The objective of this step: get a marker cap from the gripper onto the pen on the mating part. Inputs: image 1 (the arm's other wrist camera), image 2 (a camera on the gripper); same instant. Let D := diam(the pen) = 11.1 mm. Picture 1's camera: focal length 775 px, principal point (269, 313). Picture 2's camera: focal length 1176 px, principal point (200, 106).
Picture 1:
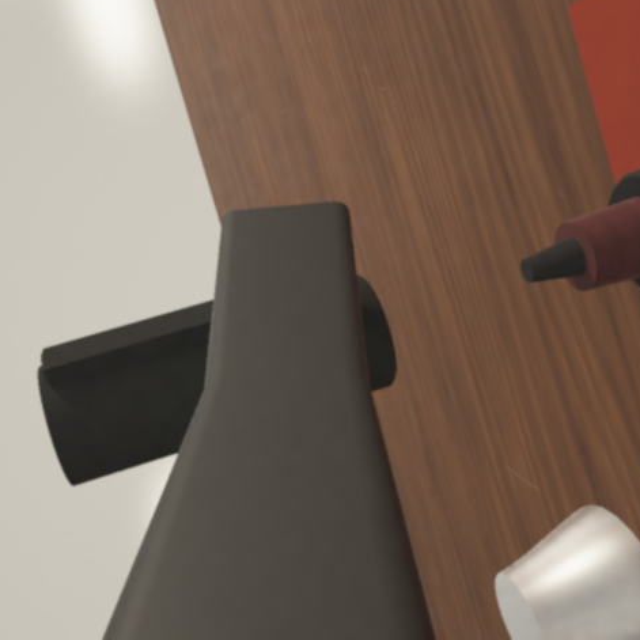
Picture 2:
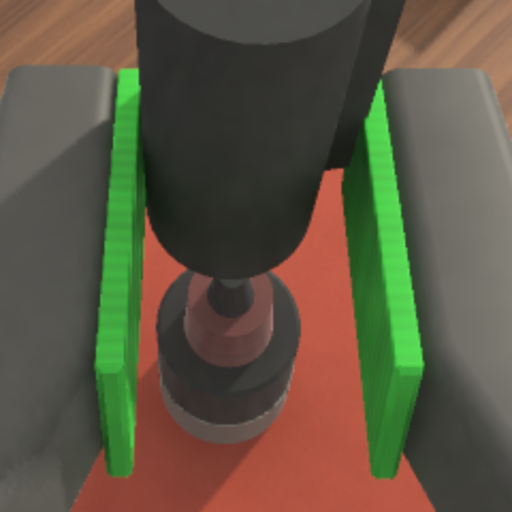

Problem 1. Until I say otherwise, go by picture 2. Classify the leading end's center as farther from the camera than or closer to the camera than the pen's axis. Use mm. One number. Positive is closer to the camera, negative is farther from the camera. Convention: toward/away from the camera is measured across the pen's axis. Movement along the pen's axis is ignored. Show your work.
Picture 2: leading end at (229, 201), pen at (232, 273)
Picture 1: leading end at (373, 329), pen at (526, 271)
Let g be the gap along the axis, d the offset away from picture 2's camera, and s the offset to the right in picture 2
s ≈ -0.8 mm
In picture 2 it looks 6.6 mm out along the axis: 0.34 g + 0.94 d + 0.01 s = 6.6
In picture 1 it looks 20.8 mm out along the axis: 0.9 g + 0.27 d - 0.34 s = 20.8
Solving: g = 23.2 mm, d = -1.4 mm
=> 1.4
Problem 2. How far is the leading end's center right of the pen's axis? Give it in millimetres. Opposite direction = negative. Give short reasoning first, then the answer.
Leading end at (229, 201), pen at (232, 273)
Gap along the axis ≈ 23.2 mm
Pushed straight on, it lands at (224, 284)
Its miss has a component of 7.4 px left
Scale that way ≈ 8.98 px/mm
Offset = 7.4 / 8.98 = 0.8 mm
=> -0.8
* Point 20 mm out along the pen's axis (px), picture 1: (391, 311)
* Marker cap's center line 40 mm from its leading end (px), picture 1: (78, 419)
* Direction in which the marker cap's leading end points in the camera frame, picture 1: [0.95, -0.28, 0.15]
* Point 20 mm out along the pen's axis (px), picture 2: (237, 202)
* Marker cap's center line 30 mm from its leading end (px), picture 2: (246, 39)
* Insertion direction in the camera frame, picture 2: [0.00, 0.47, 0.88]
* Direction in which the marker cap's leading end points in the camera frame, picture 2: [-0.02, 0.46, 0.89]
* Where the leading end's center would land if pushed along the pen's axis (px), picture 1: (530, 281)
